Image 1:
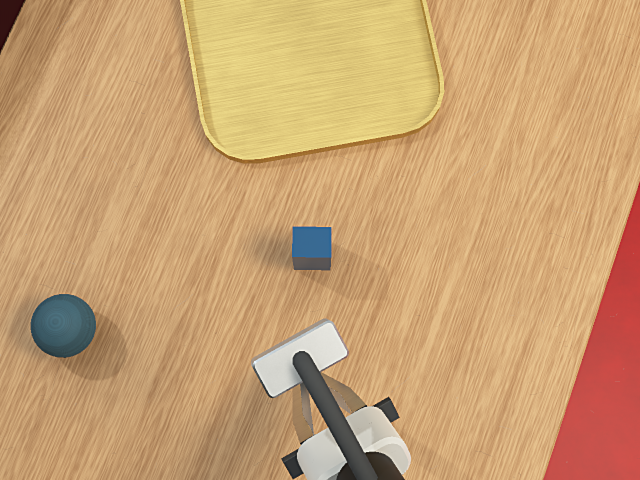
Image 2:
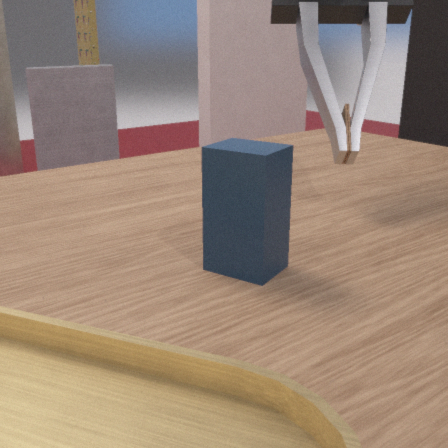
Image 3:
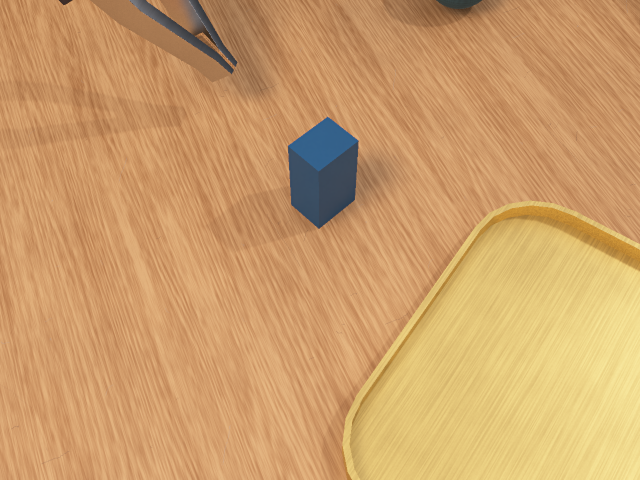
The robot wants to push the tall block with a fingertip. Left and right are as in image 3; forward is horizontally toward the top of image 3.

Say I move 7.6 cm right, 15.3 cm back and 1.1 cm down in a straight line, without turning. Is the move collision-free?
No
